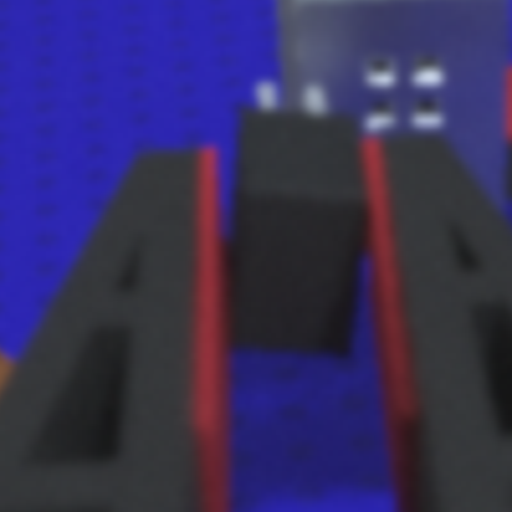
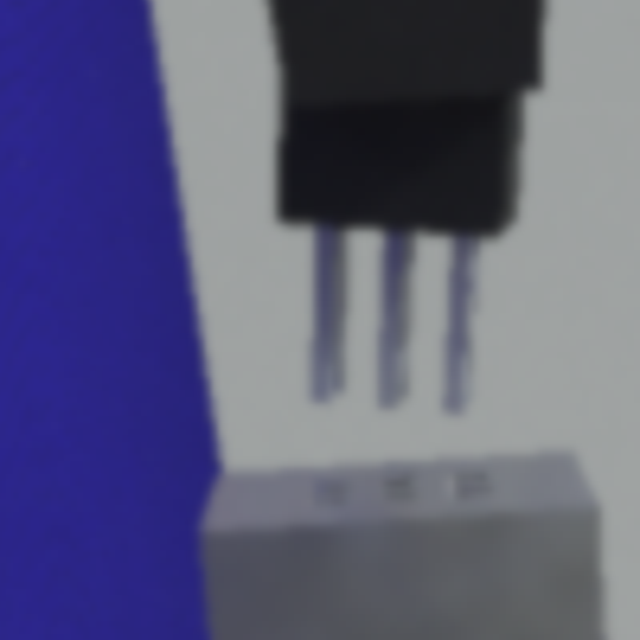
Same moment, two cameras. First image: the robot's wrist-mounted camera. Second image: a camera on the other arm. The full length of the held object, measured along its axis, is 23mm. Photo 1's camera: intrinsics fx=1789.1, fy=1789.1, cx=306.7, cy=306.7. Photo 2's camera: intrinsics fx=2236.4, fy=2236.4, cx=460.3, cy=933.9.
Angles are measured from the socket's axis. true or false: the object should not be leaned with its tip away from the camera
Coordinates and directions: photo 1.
true
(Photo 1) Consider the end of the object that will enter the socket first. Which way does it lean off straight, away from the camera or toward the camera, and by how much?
Away from the camera, 6°
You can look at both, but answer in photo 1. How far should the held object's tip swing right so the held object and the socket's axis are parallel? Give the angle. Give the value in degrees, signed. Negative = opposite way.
2
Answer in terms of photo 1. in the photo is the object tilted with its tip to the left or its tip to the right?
left
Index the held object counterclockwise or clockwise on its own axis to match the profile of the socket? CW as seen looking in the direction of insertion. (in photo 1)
Counterclockwise
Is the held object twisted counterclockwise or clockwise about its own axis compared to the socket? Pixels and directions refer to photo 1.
Clockwise
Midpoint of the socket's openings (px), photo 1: (404, 111)
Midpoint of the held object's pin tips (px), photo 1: (284, 137)
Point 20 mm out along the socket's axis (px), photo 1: (429, 252)
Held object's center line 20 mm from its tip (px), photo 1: (296, 255)
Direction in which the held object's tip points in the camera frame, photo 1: [-0.05, -0.46, 0.89]
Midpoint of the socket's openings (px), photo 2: (398, 488)
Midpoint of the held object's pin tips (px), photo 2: (392, 402)
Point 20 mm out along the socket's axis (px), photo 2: (370, 59)
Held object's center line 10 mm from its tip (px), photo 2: (400, 205)
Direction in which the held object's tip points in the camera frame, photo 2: [-0.05, 0.92, 0.39]
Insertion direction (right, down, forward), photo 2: [0.05, 0.93, 0.37]
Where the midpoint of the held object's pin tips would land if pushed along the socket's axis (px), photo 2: (396, 456)
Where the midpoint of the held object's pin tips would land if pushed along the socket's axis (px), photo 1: (283, 119)
